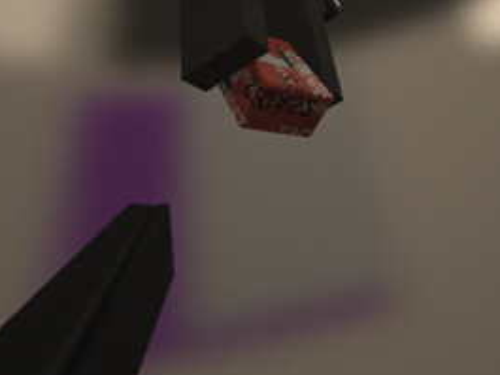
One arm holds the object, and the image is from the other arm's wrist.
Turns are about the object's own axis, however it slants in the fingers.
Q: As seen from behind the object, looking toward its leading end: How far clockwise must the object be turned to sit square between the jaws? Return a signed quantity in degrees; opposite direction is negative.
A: -15
